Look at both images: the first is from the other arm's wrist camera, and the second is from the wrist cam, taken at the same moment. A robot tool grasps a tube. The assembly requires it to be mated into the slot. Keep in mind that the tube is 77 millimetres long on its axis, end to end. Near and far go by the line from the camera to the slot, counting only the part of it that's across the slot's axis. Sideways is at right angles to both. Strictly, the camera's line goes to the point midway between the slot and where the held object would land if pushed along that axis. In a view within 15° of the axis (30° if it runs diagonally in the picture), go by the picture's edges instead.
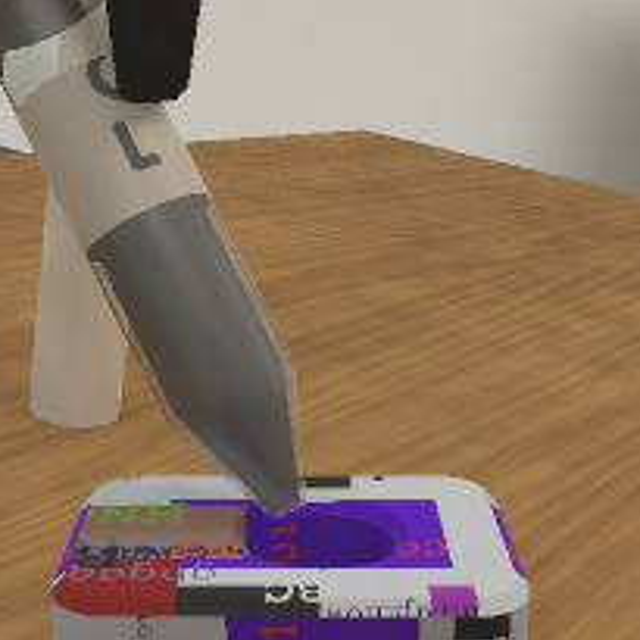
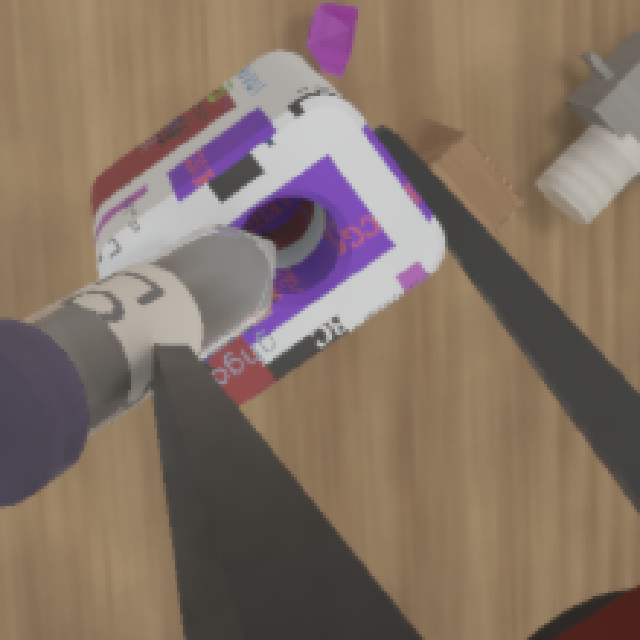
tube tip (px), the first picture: (289, 511)
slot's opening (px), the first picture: (320, 531)
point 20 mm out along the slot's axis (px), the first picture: (322, 365)
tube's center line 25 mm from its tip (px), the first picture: (195, 322)
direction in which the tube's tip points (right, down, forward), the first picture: [0.45, 0.89, -0.10]
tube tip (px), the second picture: (265, 251)
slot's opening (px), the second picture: (291, 248)
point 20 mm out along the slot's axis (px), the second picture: (316, 292)
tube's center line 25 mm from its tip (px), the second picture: (193, 294)
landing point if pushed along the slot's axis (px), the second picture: (264, 248)
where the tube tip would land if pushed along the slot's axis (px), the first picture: (289, 521)
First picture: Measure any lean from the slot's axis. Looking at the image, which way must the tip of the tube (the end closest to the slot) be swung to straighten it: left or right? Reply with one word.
left
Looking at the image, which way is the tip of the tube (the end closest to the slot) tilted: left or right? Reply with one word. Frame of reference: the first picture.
right
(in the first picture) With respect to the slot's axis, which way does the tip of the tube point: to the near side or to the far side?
near side
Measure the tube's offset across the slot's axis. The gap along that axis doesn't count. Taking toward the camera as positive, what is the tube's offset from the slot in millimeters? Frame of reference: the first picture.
-2.7 mm
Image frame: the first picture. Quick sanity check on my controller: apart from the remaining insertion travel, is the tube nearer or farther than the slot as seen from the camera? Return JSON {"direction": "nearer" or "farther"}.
{"direction": "farther"}
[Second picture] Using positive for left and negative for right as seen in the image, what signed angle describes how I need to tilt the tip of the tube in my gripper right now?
29.6°
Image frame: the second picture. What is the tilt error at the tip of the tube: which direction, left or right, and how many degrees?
Right, 29.6°
